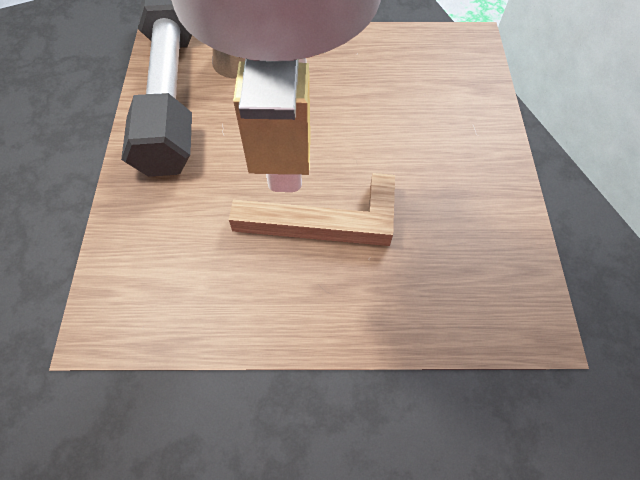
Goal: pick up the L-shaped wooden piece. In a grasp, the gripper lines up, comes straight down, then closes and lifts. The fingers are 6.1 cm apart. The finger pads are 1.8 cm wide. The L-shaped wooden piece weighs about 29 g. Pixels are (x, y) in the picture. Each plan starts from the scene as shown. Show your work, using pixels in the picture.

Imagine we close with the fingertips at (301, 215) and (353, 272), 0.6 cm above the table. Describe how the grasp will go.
Way in: a finger hits the L-shaped wooden piece at (288, 205).
Answer: A finger hits the L-shaped wooden piece on the way in.

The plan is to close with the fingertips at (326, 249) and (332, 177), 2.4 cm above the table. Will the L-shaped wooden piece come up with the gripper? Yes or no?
Way in: clear.
Between the pads: nothing. They close 0.7 cm short of it.
Answer: No

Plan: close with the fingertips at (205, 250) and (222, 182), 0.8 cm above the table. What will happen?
Way in: clear.
Between the pads: nothing. They close 0.5 cm to the side of it.
Answer: The fingers miss it, and close on air.

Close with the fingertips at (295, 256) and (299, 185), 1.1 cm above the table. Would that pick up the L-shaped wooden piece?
Way in: clear.
The fingers overlap it by 0.6 cm from their tips.
Width at the pads: 1.7 cm
Once gripped, the pads press on it about 5° from head-on.
Weight: about 29 g
Center of mass: (327, 217), 2.3 cm horizontally from the middle of where it's gripped
The pads can hold that.
Answer: Yes

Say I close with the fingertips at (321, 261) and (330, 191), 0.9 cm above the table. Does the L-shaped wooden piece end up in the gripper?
Way in: clear.
The fingers overlap it by 0.9 cm from their tips.
Width at the pads: 1.7 cm
Once gripped, the pads press on it head-on.
Weight: about 29 g
Center of mass: (327, 217), 0.6 cm horizontally from the middle of where it's gripped
The pads can hold that.
Answer: Yes.

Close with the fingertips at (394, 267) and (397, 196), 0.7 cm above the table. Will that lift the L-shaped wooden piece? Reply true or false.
Way in: a finger hits the L-shaped wooden piece at (395, 179).
Answer: false
